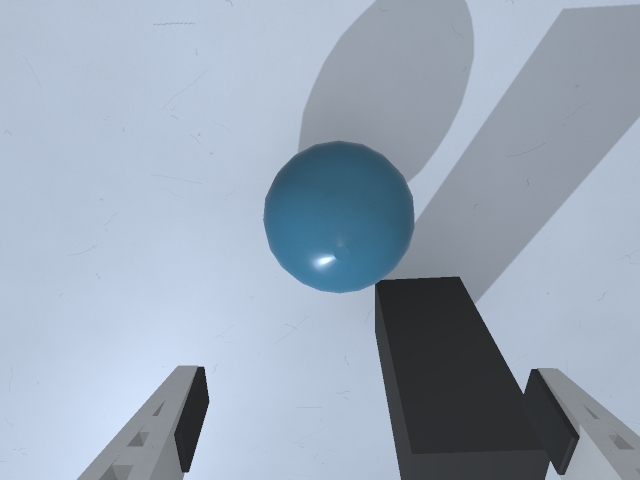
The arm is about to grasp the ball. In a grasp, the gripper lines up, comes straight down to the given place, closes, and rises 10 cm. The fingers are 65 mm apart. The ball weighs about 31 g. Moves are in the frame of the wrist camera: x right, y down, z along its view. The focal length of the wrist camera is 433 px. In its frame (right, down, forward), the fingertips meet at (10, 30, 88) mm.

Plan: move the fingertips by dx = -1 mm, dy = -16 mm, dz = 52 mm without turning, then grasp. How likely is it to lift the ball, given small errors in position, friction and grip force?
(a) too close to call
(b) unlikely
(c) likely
b

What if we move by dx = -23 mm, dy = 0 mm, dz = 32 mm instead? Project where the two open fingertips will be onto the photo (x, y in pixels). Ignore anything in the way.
(155, 345) and (388, 347)

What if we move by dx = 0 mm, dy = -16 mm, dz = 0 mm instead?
(207, 306) and (525, 308)

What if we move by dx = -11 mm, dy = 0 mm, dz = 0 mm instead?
(155, 383) and (473, 386)

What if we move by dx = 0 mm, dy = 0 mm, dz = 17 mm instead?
(225, 360) and (492, 362)
